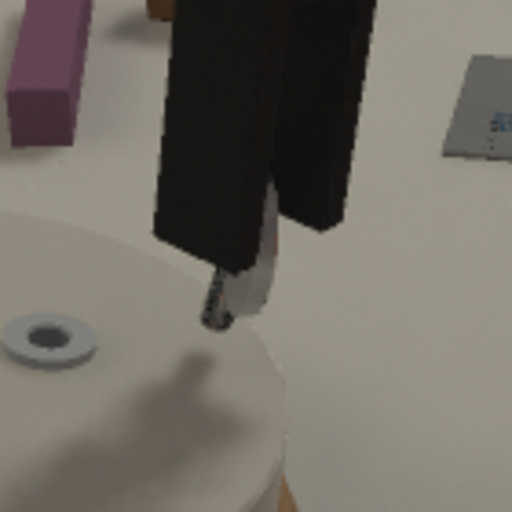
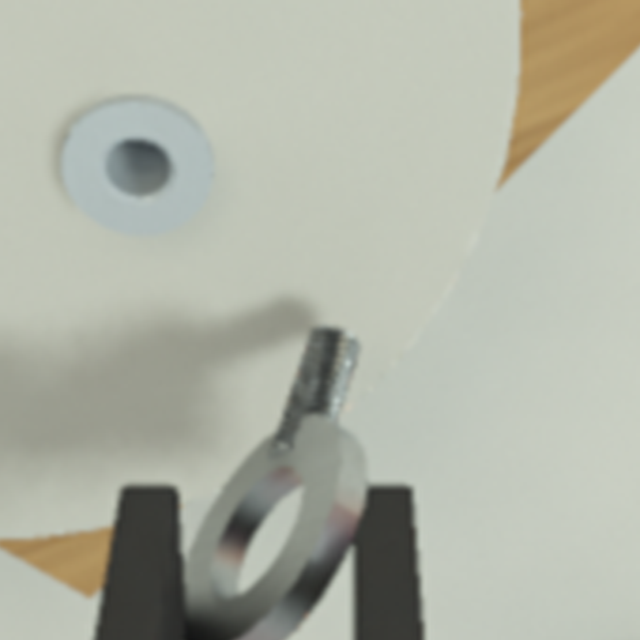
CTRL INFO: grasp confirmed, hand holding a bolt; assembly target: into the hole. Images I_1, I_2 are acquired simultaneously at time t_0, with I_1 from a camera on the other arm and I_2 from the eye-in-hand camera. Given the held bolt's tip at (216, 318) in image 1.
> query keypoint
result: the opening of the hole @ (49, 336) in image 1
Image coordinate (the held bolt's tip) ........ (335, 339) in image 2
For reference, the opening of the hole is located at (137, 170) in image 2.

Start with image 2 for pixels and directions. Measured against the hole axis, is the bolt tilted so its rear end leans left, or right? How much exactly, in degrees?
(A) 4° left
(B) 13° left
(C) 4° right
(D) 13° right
B
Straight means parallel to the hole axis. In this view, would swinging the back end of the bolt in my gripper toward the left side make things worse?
Yes
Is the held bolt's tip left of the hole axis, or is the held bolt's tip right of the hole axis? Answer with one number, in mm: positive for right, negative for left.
+19
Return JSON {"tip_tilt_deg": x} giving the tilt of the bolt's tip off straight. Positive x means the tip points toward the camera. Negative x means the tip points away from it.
{"tip_tilt_deg": 23}
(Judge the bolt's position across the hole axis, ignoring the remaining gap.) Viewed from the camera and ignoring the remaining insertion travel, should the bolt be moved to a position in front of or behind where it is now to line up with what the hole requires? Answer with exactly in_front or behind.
in_front
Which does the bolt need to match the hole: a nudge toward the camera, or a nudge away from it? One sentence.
It needs a nudge toward the camera.
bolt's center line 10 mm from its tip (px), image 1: (230, 278)
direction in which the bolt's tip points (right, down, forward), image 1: [-0.26, 0.54, 0.80]
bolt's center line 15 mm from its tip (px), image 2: (289, 480)
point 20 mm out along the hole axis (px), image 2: (109, 293)
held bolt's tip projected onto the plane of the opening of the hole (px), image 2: (335, 319)
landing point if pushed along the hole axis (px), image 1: (214, 338)
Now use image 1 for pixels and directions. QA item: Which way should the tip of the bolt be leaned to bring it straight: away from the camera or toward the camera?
The tip should be leaned 26° toward the camera.
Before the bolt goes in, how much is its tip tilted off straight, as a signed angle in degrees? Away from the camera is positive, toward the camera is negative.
+26°
